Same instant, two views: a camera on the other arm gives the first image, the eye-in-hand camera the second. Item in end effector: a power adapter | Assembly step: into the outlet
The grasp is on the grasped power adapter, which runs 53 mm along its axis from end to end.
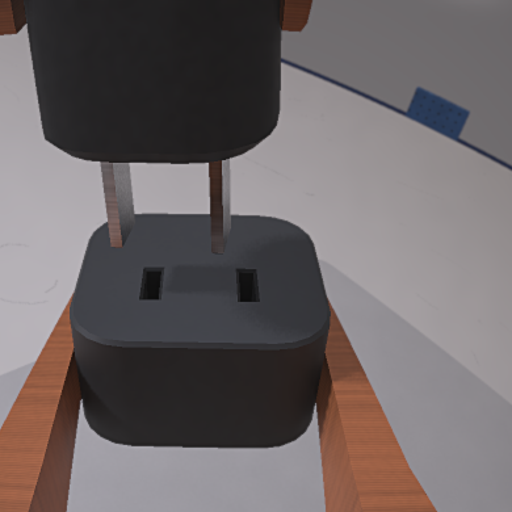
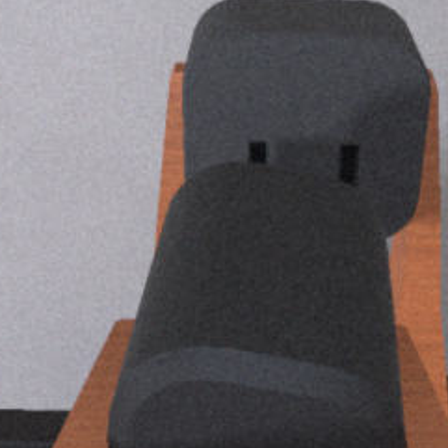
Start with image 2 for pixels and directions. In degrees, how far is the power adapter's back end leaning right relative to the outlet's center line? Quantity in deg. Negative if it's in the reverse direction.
-3
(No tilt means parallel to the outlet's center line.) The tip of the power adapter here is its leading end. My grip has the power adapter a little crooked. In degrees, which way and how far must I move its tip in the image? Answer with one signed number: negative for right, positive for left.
3°
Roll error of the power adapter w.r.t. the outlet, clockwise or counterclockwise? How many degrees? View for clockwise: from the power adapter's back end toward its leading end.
9° clockwise
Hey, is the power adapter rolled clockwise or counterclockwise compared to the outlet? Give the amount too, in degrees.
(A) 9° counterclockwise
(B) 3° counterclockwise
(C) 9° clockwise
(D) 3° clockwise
C
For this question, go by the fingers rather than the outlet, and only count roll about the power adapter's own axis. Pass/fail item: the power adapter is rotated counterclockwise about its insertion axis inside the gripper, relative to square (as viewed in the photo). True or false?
False
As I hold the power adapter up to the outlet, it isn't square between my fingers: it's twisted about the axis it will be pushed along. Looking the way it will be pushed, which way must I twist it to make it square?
Counterclockwise
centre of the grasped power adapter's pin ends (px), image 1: (171, 239)
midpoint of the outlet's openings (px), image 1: (199, 283)
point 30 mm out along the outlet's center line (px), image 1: (203, 62)
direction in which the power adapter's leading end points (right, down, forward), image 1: [0.04, 0.75, 0.66]
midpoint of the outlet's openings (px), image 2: (303, 167)
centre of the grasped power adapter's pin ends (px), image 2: (277, 190)
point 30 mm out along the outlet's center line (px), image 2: (311, 283)
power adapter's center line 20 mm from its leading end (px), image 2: (270, 269)
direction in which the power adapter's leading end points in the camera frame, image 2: [0.06, -0.65, 0.75]
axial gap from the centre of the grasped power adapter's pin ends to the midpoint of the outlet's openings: 6.9 mm
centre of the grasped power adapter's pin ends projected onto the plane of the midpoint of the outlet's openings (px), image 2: (277, 167)
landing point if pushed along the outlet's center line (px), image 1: (172, 283)
